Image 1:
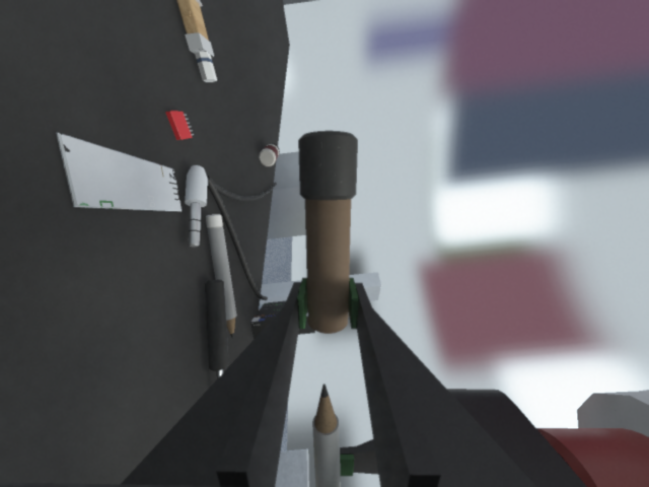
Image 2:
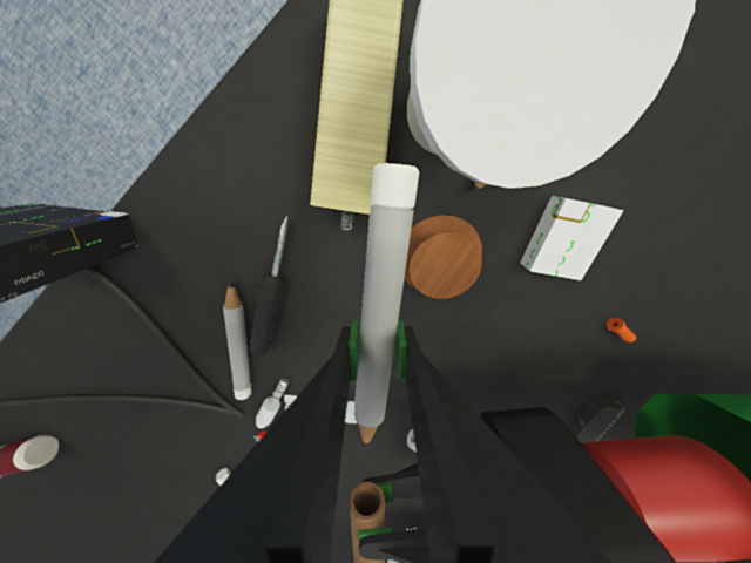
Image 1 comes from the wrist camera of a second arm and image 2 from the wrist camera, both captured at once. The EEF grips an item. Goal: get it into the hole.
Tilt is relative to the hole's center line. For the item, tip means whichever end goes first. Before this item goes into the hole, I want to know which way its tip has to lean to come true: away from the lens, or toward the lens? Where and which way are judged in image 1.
Toward the lens

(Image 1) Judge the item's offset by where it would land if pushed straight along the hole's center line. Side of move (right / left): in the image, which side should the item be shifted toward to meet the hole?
Right

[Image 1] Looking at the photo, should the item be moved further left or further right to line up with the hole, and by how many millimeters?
Further right, 1.5 mm

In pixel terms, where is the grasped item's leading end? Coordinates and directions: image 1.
[324, 384]

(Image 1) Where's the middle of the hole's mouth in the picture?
[327, 321]

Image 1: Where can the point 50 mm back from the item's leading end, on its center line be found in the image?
[327, 483]

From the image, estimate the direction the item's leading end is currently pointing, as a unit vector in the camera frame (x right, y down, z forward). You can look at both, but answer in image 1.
[-0.03, -0.99, -0.16]

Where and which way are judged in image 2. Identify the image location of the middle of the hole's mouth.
[367, 499]

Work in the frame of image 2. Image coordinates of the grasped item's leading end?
[365, 446]

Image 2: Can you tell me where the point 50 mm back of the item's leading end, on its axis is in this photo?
[377, 340]

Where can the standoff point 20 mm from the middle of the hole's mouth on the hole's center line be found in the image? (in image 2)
[365, 467]

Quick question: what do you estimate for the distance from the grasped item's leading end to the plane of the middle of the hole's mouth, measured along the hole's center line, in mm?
29.7 mm

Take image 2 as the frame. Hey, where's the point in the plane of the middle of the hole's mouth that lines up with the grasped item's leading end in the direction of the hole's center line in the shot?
[367, 495]

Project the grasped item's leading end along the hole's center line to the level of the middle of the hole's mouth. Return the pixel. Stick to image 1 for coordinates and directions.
[323, 321]
